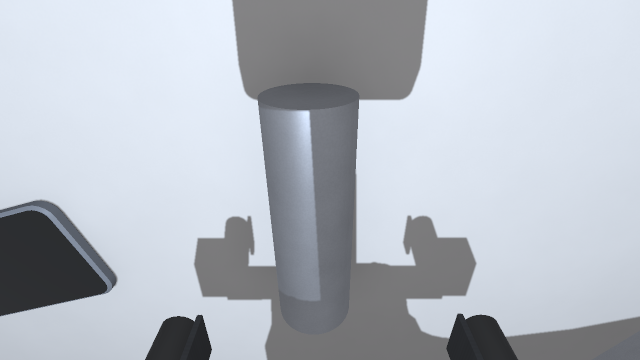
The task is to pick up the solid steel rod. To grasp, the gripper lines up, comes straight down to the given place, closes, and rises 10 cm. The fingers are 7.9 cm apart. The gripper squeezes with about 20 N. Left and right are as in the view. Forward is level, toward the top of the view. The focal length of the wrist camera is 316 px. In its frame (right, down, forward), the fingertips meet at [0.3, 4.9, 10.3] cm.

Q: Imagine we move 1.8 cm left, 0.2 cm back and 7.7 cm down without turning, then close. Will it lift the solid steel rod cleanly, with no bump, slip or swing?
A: Yes.

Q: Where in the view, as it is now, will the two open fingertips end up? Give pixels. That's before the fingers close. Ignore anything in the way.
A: [217, 203] and [364, 202]

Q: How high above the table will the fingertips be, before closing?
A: 0.8 cm

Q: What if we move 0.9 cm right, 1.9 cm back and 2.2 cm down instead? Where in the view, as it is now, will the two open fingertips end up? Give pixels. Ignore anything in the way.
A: [253, 313] and [443, 312]

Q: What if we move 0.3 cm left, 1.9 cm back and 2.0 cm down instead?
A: [222, 317] and [415, 316]

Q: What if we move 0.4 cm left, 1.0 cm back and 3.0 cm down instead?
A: [224, 282] and [410, 281]

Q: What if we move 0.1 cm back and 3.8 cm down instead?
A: [235, 252] and [418, 251]
